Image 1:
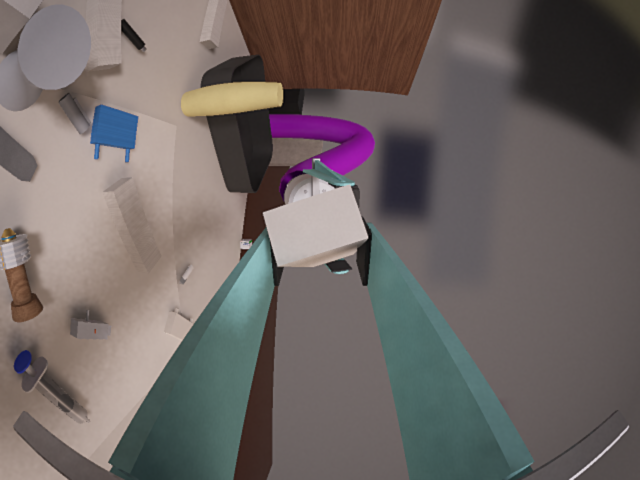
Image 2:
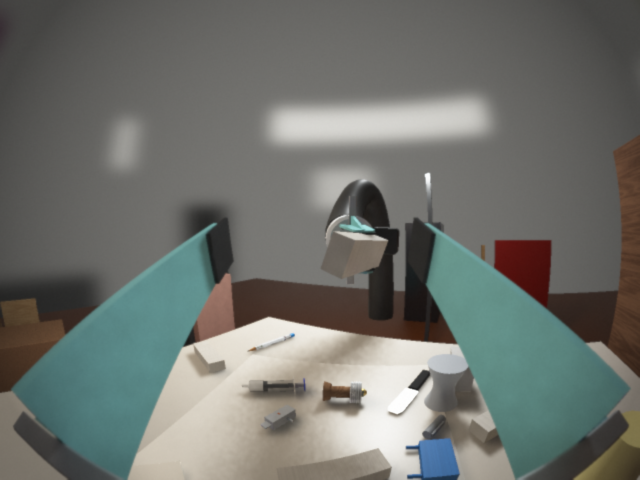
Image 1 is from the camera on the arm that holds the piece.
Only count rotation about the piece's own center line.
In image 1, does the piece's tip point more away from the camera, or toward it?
away

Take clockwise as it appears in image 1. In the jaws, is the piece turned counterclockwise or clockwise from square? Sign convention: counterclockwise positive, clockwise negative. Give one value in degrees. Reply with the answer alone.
17

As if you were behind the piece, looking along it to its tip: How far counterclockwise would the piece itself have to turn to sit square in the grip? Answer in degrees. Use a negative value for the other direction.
-17

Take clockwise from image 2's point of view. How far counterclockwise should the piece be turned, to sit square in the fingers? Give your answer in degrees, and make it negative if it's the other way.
17
